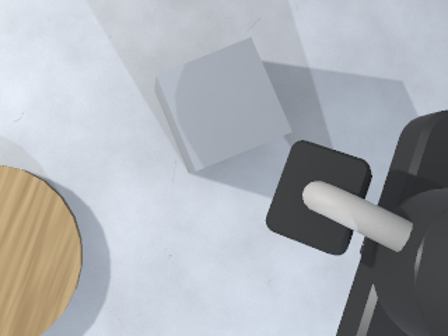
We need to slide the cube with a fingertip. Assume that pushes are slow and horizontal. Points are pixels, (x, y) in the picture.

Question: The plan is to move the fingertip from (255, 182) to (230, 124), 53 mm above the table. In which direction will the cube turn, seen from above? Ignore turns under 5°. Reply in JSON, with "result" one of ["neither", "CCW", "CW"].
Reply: {"result": "neither"}
